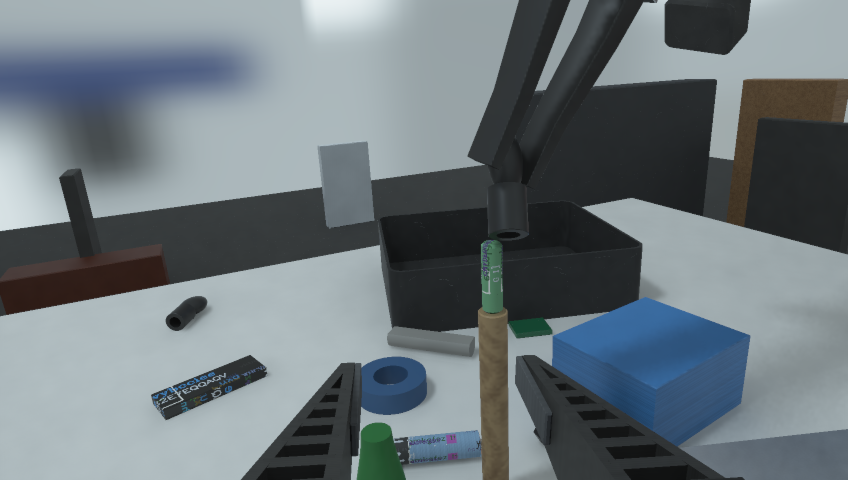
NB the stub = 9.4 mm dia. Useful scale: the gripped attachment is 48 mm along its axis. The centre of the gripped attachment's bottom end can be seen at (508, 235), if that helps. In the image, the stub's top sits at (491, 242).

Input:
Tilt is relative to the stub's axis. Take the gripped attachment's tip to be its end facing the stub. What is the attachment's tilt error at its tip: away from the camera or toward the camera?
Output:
The tip is off by 34° toward the camera.
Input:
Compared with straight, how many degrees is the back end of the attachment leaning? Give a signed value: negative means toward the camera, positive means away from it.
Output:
+34°
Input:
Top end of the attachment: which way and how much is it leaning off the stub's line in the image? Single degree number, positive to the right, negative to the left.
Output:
-2°
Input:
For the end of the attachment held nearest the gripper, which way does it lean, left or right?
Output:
left
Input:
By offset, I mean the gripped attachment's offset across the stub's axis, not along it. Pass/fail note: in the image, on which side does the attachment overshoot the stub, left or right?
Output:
Right
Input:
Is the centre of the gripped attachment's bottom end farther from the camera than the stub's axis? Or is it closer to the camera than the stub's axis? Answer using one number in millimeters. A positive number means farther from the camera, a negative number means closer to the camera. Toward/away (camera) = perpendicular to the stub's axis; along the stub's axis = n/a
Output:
-4.7
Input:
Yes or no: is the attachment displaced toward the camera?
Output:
Yes
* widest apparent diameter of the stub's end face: 16 px
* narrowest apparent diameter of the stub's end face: 5 px
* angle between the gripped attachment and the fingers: 32 deg
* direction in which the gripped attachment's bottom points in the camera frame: [0.01, 0.96, -0.28]
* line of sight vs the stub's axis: 71 deg
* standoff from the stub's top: 4.7 mm
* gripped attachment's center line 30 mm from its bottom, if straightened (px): (508, 165)
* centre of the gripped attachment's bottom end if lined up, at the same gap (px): (491, 232)
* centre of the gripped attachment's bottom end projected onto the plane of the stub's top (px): (508, 245)
